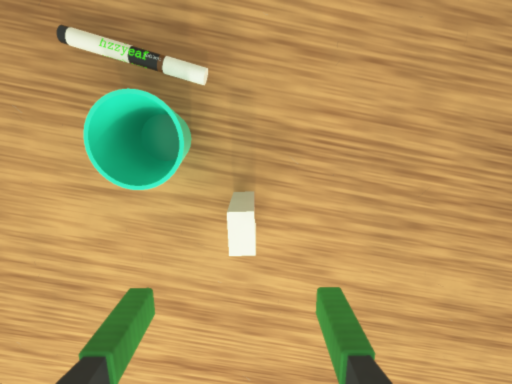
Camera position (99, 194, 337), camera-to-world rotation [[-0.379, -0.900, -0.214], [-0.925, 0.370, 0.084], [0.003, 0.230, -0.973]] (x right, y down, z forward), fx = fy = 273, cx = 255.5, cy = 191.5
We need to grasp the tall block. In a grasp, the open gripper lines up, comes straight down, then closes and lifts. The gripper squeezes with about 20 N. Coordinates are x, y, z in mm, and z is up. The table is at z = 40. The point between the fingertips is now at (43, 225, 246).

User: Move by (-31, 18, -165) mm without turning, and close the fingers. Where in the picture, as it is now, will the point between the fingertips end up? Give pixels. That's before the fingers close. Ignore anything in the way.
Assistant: (243, 229)

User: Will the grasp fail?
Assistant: No
